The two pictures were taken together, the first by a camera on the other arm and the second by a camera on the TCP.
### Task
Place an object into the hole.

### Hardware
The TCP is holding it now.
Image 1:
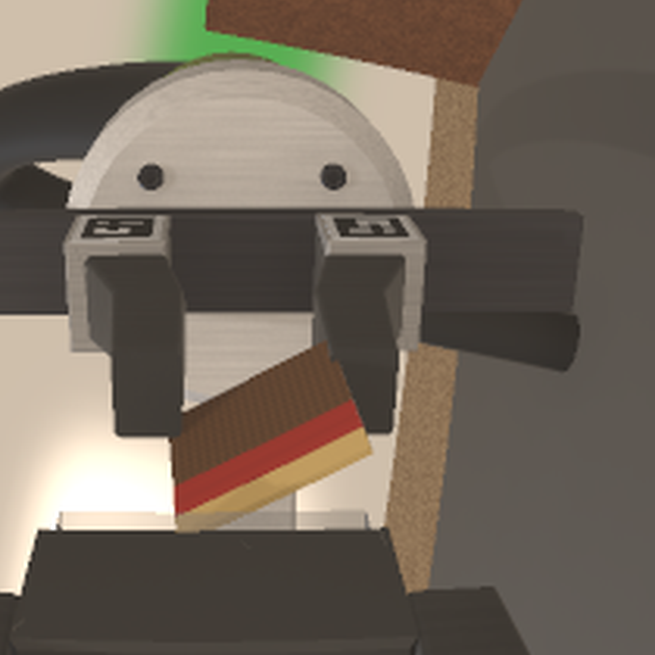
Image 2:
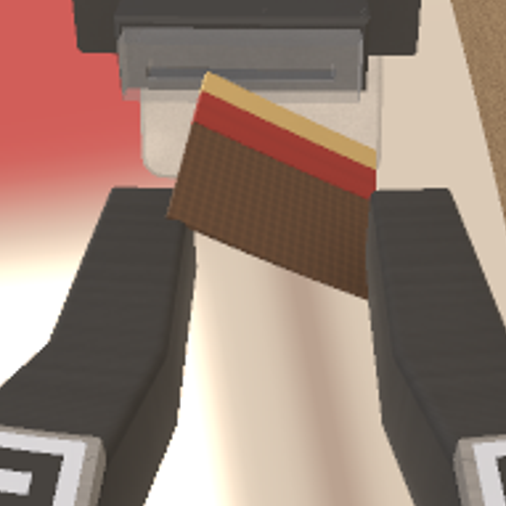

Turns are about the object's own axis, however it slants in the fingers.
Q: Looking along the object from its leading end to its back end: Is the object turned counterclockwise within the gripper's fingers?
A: yes
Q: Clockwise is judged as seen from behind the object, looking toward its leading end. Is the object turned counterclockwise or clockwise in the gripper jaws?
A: clockwise
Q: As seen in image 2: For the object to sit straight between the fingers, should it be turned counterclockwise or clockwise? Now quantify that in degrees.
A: counterclockwise, 28.2°
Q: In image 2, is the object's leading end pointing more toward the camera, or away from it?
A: away
